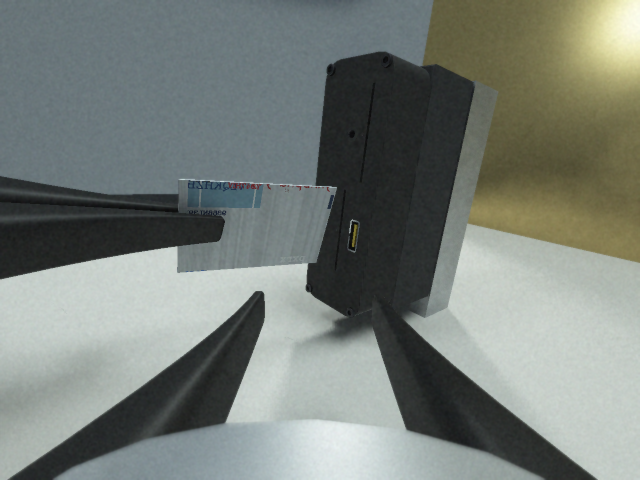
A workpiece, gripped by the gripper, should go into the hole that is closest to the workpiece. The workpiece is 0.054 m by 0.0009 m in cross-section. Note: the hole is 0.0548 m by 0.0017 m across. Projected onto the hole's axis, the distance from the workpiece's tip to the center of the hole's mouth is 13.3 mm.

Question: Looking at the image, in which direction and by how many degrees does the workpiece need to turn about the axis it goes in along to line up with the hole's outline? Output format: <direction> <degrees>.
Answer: counterclockwise 16

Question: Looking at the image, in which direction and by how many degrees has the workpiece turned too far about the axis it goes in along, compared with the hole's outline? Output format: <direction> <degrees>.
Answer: clockwise 16

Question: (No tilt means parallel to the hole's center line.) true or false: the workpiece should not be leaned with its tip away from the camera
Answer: false

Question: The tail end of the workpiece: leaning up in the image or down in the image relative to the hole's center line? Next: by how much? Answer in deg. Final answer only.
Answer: up, 4°

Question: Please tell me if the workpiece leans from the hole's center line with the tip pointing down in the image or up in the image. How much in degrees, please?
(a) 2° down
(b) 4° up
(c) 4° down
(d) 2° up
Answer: c

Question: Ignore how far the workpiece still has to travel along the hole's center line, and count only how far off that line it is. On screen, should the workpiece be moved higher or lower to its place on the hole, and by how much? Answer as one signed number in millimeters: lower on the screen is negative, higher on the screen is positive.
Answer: -3.7 mm

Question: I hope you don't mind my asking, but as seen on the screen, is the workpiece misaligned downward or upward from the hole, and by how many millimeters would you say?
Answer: Upward, 3.7 mm
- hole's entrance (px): [339, 231]
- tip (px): [325, 227]
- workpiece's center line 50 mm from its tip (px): [247, 228]
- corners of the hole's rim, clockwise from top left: [344, 190], [346, 190], [336, 269], [334, 269]
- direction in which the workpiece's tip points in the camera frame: [0.89, -0.04, 0.46]
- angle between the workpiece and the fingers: 14°
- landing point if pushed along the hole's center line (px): [340, 225]
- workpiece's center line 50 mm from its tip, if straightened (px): [256, 234]
